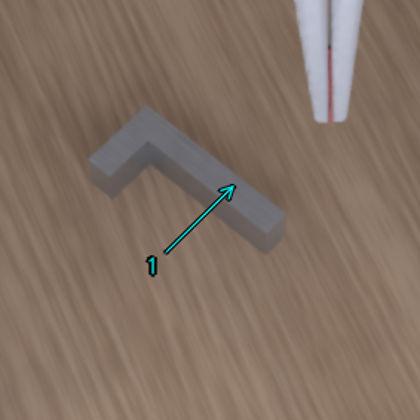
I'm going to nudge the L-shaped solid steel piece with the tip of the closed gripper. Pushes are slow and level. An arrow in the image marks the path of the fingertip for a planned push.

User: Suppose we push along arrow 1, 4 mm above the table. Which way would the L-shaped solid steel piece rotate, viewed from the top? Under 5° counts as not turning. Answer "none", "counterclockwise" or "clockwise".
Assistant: counterclockwise
